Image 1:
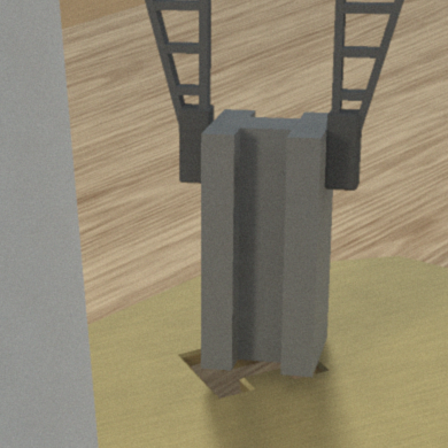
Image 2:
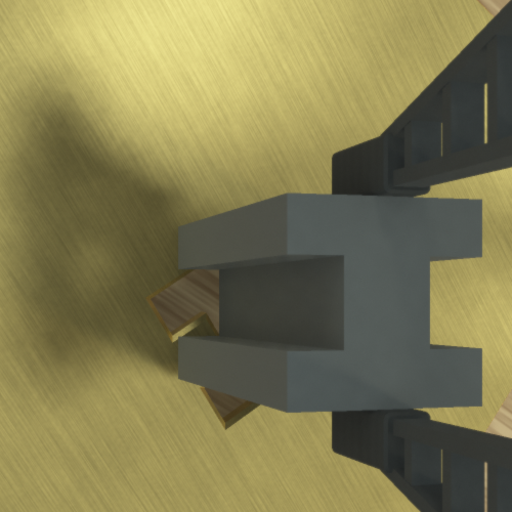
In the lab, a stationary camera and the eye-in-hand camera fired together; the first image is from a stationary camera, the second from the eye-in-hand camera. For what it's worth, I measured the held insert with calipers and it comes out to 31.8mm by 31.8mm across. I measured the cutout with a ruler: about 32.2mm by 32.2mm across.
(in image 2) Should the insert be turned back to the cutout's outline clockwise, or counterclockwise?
counterclockwise

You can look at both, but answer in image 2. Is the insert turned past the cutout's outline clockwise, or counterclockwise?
clockwise

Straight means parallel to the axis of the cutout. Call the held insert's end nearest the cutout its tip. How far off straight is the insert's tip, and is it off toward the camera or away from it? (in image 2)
5°, away from the camera

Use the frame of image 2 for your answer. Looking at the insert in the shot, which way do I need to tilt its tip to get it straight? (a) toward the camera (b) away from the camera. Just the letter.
a

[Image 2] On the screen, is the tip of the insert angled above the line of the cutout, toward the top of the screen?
No

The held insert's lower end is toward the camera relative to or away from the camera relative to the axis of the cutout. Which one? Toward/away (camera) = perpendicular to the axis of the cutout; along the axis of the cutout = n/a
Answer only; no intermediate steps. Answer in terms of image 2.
toward

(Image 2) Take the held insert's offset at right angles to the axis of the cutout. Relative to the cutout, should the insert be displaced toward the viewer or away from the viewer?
Away from the viewer
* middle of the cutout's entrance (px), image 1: (251, 362)
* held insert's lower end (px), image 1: (265, 352)
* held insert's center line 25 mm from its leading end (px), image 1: (267, 270)
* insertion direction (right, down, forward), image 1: [0.12, 0.88, 0.45]
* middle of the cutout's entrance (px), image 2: (250, 321)
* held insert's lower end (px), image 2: (250, 302)
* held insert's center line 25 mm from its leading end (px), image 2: (290, 302)
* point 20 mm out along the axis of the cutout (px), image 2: (288, 331)
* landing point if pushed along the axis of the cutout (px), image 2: (246, 301)
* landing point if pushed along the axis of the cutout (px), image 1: (266, 360)
